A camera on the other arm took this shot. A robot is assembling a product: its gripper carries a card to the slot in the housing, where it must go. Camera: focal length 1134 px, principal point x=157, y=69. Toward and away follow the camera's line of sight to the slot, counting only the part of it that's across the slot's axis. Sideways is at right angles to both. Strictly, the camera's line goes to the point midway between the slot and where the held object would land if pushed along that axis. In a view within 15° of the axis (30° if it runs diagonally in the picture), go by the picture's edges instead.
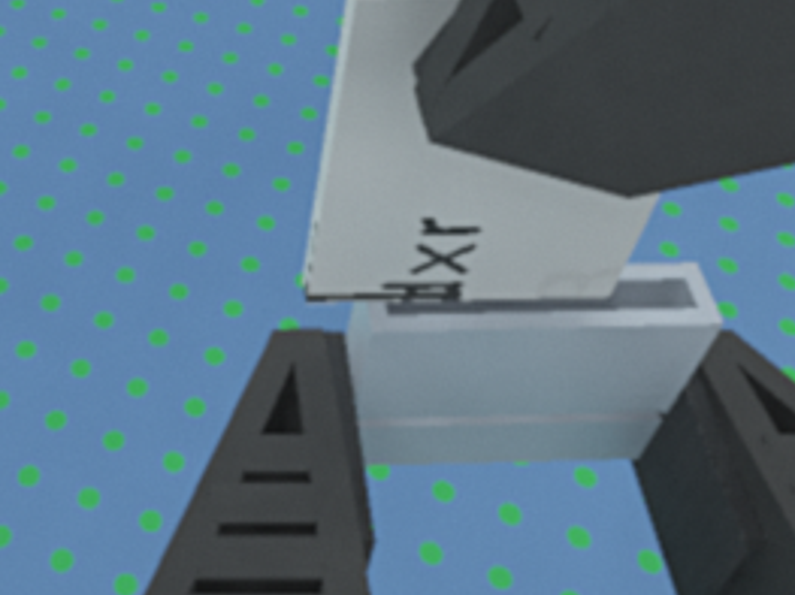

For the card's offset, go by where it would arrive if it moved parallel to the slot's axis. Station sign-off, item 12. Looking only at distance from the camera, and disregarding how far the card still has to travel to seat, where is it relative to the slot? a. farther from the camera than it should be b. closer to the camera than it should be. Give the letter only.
b
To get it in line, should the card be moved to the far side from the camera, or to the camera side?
To the far side from the camera, 3.3 mm.
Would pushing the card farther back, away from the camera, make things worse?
No
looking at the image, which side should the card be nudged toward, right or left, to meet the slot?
right
